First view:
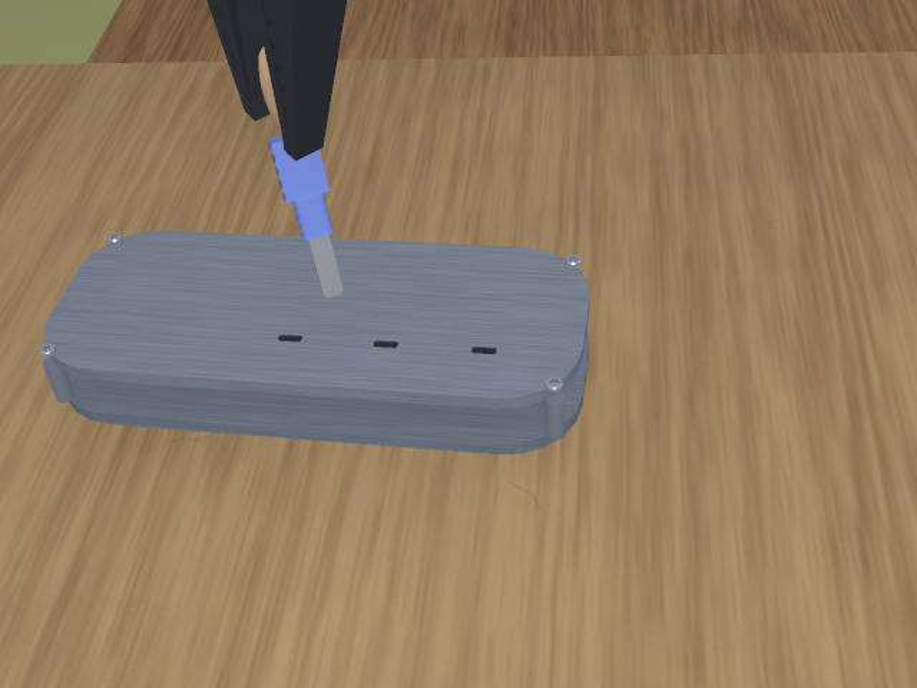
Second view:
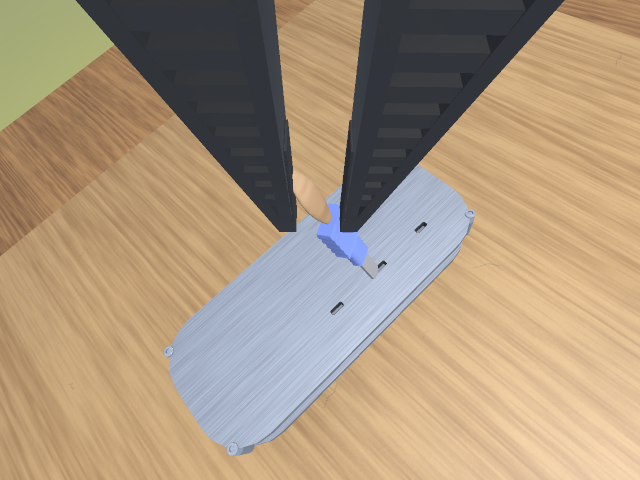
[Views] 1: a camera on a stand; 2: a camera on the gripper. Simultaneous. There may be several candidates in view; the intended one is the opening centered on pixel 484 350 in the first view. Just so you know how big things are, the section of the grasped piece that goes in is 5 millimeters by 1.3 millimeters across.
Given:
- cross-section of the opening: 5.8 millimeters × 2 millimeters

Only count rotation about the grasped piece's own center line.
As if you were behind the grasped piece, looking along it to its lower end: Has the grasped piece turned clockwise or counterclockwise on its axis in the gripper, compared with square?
Clockwise

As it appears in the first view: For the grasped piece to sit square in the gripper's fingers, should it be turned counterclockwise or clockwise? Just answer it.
Counterclockwise
